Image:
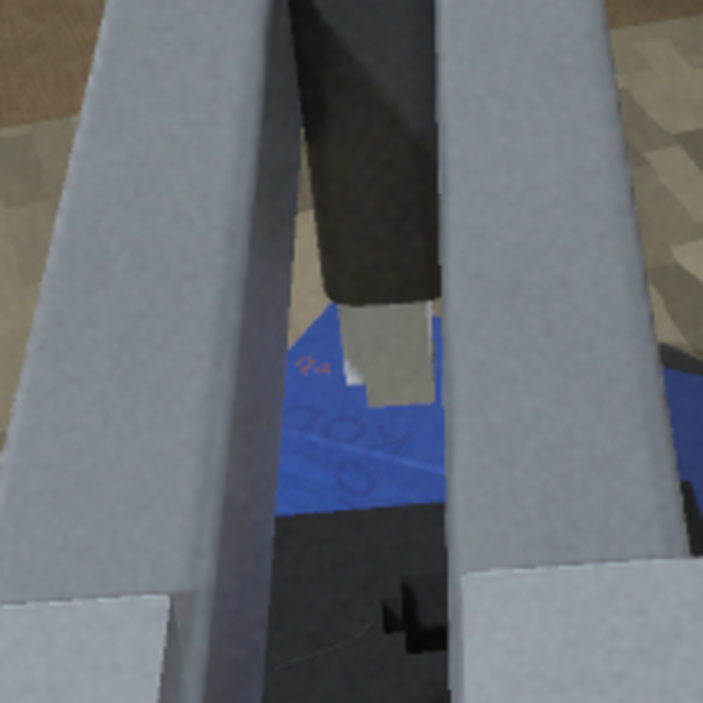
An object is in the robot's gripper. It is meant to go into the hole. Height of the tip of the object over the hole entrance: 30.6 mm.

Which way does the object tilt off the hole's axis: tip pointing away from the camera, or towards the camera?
Away
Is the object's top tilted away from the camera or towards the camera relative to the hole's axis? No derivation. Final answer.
Towards
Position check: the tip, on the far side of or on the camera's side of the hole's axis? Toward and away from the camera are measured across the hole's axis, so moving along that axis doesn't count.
Far side
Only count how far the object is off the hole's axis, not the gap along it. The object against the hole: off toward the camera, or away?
away
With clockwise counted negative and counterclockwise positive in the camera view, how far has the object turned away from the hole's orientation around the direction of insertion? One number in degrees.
-4°
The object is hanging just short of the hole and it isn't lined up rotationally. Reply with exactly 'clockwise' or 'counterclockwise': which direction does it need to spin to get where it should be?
counterclockwise
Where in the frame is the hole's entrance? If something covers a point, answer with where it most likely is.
(436, 611)
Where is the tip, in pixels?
(401, 365)
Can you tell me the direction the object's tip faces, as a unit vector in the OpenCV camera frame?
[0.03, 0.85, 0.53]
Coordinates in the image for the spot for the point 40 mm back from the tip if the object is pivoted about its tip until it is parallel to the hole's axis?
(387, 7)
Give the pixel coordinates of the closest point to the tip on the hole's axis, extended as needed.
(428, 371)
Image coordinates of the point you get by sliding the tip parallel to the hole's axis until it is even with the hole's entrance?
(411, 603)
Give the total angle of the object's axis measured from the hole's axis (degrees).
10 degrees
